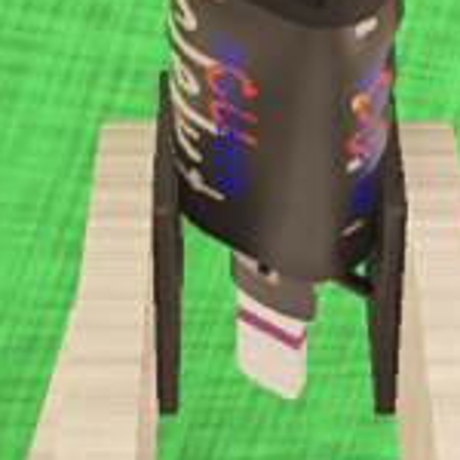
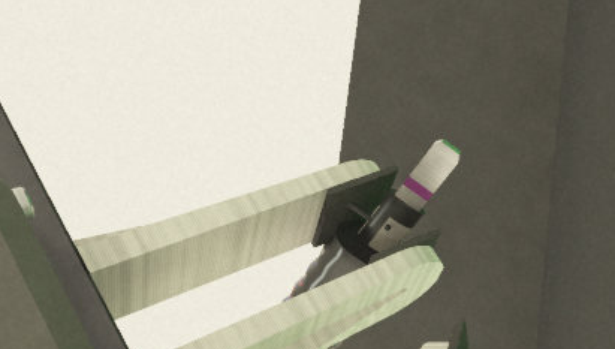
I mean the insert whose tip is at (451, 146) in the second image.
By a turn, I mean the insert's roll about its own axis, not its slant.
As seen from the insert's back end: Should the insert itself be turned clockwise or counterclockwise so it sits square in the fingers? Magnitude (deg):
Counterclockwise, 30°

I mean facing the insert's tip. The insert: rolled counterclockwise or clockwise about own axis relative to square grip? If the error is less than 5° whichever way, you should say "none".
Counterclockwise

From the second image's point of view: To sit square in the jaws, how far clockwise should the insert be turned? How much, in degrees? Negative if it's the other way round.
30

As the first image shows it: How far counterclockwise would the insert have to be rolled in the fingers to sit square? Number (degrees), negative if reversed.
30
